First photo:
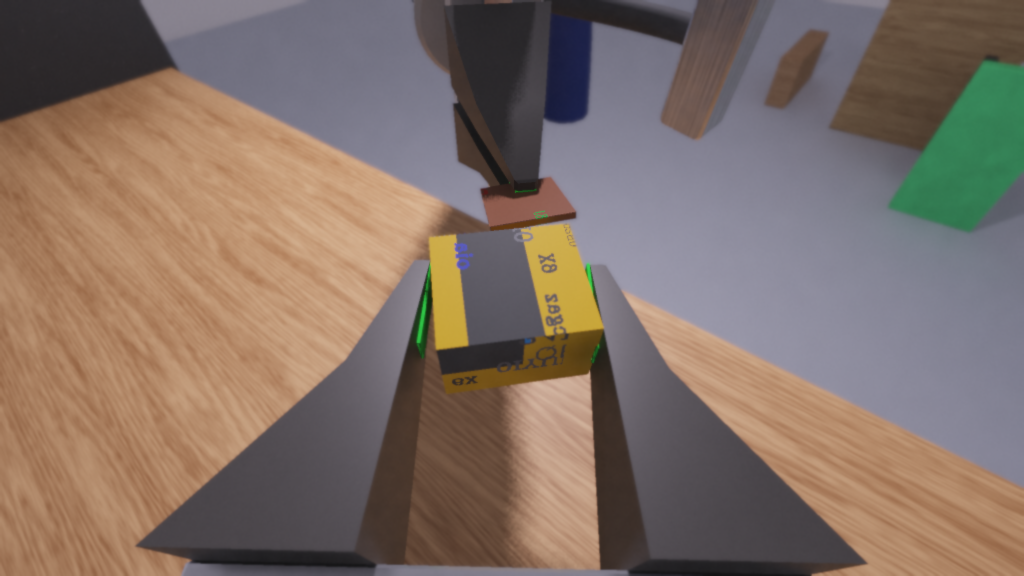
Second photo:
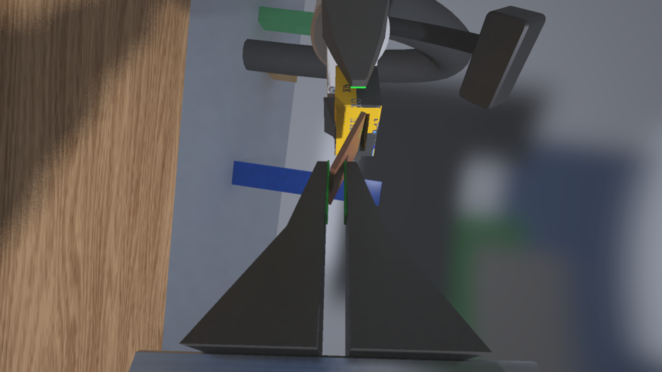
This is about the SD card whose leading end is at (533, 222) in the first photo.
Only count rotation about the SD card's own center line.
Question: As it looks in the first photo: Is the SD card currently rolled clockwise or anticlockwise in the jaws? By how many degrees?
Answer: 4.8° anticlockwise

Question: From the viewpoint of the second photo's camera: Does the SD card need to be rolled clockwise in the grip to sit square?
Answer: no
